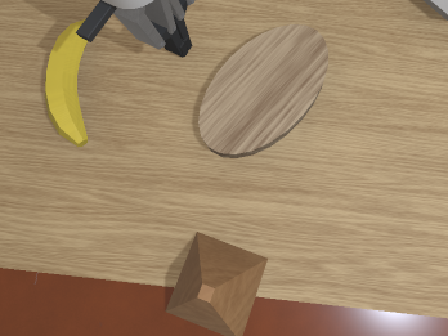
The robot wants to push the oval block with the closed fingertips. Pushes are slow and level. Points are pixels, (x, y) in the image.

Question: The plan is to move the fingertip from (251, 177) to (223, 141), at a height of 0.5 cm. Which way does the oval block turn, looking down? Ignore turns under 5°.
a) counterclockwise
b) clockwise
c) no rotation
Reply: b
